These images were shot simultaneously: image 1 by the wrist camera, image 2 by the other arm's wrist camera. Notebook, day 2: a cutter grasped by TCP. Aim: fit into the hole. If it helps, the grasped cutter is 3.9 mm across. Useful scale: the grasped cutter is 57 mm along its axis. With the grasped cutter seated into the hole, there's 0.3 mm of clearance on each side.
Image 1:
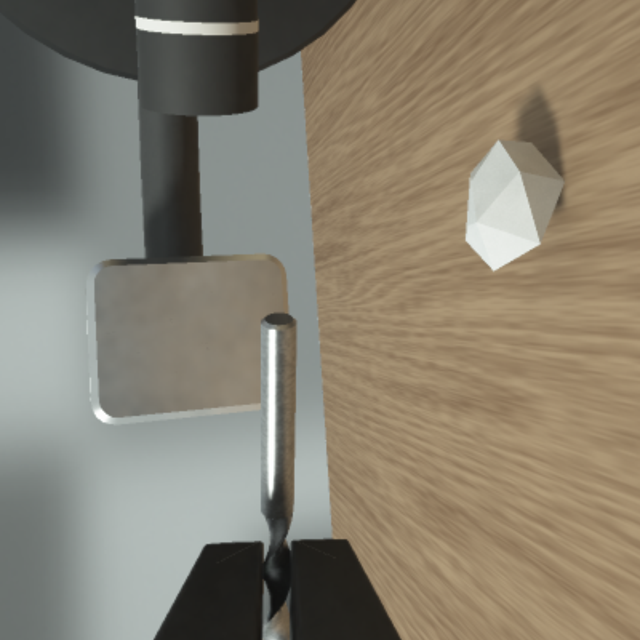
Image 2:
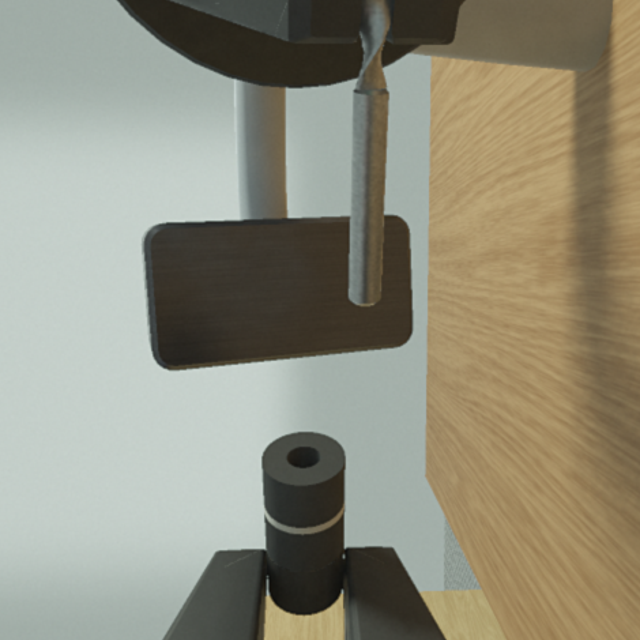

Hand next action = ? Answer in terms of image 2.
Shift the cutter 7.7 mm left and 1.6 mm towards the camera. Then slide it straight in.

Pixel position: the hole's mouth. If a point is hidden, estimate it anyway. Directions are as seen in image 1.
(199, 105)

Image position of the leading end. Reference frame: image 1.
(279, 318)

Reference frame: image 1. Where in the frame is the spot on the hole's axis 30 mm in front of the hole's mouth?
(206, 376)

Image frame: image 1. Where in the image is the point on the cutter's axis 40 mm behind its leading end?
(276, 606)

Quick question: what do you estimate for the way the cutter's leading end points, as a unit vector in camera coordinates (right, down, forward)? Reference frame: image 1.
[0.05, -0.93, -0.36]

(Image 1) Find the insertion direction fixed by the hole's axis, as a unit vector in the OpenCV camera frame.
[0.05, -0.94, -0.34]

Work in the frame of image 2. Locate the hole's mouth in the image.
(303, 457)

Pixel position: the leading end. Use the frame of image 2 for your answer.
(364, 299)

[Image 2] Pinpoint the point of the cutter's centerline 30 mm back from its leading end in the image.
(372, 43)

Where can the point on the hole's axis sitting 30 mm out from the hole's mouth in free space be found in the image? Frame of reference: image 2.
(300, 250)

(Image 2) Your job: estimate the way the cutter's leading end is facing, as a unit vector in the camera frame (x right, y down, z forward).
[-0.04, 0.89, 0.46]

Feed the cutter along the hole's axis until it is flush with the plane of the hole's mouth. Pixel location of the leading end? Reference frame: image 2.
(360, 448)

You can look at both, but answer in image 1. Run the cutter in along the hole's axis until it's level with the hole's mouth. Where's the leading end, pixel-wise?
(280, 108)
